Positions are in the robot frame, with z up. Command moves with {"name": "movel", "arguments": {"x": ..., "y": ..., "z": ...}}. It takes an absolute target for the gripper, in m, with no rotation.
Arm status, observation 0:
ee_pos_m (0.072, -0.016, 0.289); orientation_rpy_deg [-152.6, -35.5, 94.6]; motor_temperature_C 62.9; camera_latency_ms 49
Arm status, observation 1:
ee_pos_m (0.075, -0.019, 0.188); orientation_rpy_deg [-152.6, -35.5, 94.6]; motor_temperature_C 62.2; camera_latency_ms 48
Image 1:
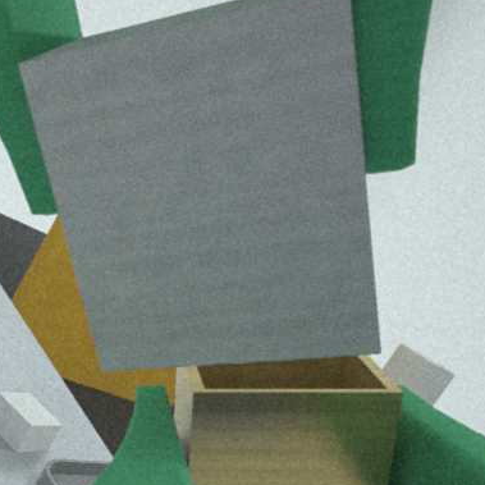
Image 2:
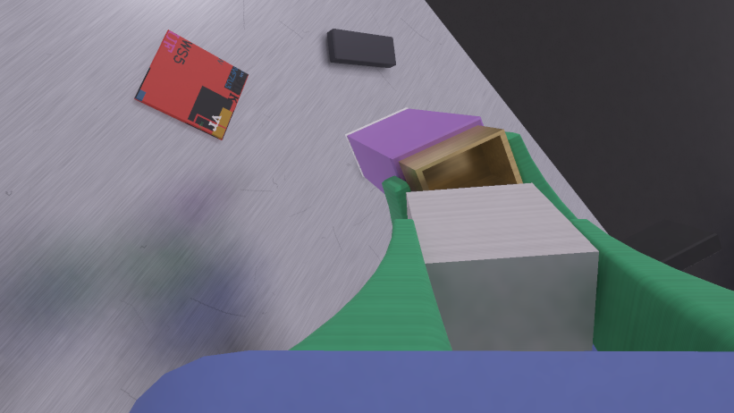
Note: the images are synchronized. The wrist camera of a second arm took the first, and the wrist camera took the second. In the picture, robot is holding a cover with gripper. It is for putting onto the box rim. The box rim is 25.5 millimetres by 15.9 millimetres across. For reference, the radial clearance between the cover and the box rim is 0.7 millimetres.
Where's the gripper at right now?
(0.075, -0.019, 0.188)
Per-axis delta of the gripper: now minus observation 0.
(0.003, -0.003, -0.101)
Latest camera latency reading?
48 ms
